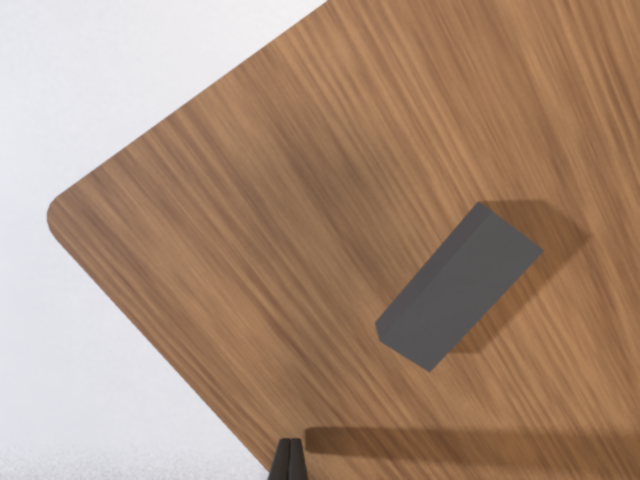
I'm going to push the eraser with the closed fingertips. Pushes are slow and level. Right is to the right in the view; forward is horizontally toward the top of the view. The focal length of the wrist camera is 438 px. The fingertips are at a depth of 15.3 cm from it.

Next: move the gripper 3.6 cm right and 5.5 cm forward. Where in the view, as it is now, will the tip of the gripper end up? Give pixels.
(405, 307)

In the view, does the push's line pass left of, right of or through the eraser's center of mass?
Left of it

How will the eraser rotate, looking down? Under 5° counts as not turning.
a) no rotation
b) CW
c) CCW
b

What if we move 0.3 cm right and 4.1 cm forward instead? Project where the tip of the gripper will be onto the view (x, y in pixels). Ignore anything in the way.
(297, 348)

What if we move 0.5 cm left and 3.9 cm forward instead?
(272, 352)

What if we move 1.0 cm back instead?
(291, 471)
